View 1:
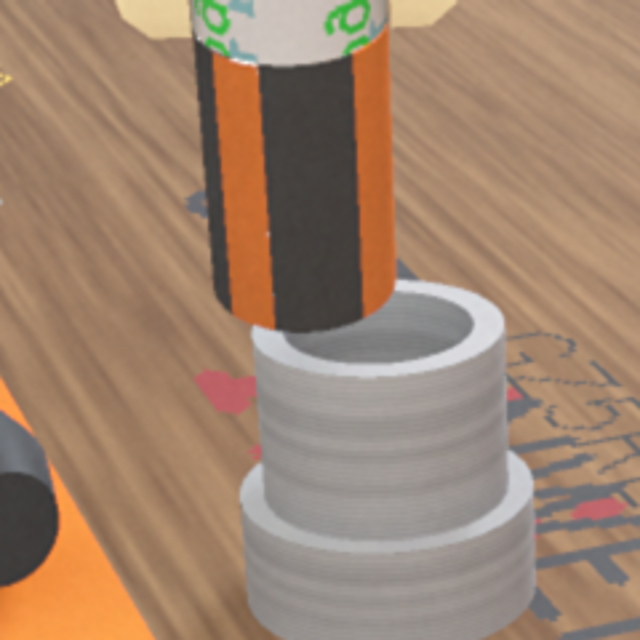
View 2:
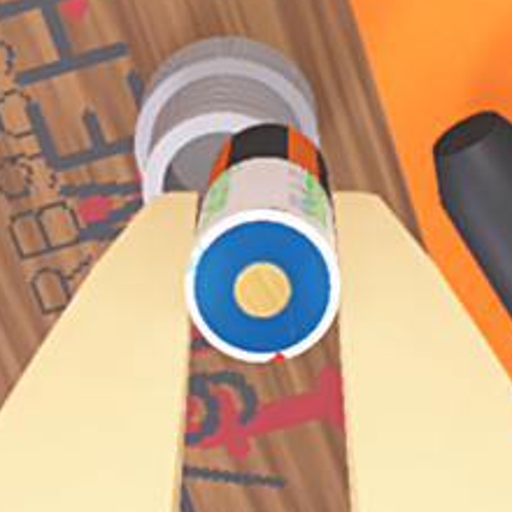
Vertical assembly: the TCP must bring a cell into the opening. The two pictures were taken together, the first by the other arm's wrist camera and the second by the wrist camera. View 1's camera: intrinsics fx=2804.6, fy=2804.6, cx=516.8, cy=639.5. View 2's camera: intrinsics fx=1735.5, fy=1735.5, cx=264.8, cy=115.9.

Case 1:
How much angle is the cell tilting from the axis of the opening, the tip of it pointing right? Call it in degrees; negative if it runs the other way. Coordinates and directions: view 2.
+1
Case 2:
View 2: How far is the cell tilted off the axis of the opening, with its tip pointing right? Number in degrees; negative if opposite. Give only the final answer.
+1
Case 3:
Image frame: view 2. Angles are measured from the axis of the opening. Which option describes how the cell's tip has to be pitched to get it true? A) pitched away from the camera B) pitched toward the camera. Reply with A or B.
B
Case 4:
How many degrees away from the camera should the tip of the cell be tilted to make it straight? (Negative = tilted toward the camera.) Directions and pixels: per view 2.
-12°
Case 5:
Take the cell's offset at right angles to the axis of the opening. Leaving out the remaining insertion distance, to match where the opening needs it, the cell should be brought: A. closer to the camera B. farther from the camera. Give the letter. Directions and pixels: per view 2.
B
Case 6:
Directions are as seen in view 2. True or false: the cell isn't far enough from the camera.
True
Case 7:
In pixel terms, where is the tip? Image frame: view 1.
(305, 285)
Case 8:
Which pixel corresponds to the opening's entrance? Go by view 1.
(378, 326)
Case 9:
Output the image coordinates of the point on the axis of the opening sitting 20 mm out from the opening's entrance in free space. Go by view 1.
(365, 84)
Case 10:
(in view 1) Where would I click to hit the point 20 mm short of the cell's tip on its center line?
(292, 55)
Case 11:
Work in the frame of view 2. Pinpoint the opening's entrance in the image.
(224, 189)
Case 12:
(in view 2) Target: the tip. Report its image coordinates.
(269, 181)
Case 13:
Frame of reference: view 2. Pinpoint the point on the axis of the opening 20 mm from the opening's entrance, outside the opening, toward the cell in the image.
(219, 259)
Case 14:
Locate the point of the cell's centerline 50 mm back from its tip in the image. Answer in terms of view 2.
(262, 287)
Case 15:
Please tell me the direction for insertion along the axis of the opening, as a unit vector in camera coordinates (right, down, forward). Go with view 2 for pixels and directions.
[0.00, -0.36, 0.93]
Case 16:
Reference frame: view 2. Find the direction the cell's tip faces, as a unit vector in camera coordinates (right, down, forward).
[0.01, -0.16, 0.99]
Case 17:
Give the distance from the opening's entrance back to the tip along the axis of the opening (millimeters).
5 mm
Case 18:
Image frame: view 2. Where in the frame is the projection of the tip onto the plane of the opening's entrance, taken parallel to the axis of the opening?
(269, 164)
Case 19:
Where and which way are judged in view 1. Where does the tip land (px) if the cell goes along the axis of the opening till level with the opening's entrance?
(309, 345)
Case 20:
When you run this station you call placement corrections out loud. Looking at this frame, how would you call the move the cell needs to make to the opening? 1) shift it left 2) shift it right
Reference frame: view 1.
2
